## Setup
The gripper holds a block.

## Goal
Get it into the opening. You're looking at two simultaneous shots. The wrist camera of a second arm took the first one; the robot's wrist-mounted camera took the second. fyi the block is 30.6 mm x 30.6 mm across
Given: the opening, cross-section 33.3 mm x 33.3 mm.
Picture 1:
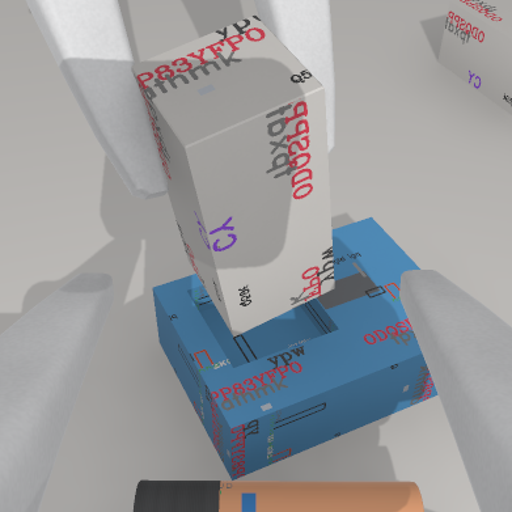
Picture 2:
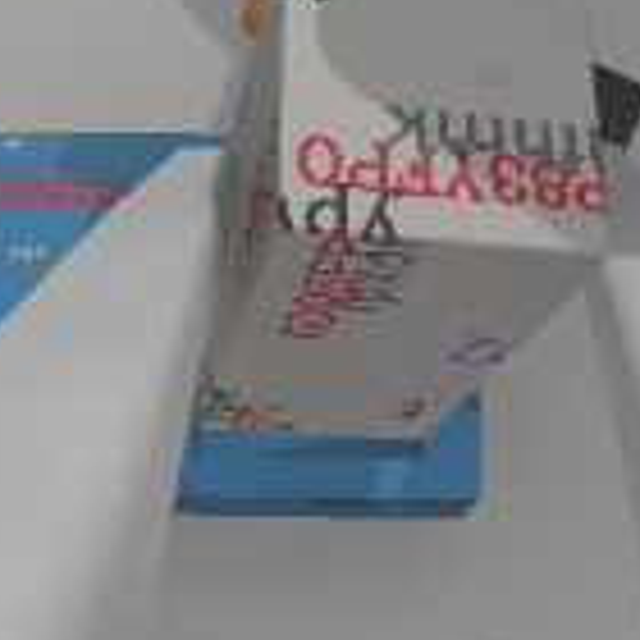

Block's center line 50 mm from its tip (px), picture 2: [400, 169]
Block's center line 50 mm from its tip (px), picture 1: [234, 138]
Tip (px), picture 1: [259, 275]
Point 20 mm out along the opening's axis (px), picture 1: [262, 258]
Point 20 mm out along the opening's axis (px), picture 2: [309, 310]
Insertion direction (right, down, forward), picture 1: [0.01, 0.68, 0.73]
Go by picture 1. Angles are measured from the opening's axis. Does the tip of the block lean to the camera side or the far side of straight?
It leans to the far side, by 8.5°.
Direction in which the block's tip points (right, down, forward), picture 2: [-0.22, 0.40, 0.89]
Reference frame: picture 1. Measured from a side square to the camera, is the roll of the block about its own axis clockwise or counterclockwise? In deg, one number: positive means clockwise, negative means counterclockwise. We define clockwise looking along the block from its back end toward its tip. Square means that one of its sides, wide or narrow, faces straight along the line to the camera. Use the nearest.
-18.6
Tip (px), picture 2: [311, 328]
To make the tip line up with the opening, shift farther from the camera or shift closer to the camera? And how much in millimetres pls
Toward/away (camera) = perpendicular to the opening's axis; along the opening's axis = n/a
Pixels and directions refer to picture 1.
0 mm
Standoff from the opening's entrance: 13 mm
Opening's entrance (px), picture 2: [308, 347]
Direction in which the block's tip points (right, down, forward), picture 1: [0.14, 0.57, 0.81]
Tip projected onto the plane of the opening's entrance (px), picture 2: [311, 352]
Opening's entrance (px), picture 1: [260, 309]
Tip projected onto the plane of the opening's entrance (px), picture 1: [258, 308]
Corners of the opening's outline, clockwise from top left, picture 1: [186, 290], [284, 258], [339, 329], [233, 368]
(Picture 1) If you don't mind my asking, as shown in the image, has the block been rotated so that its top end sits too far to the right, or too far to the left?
Its top end sits 7.2° too far to the left.
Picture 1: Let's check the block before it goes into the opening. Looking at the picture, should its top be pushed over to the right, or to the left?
Right
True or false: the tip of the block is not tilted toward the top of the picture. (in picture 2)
True
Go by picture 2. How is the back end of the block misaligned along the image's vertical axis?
Tilted up
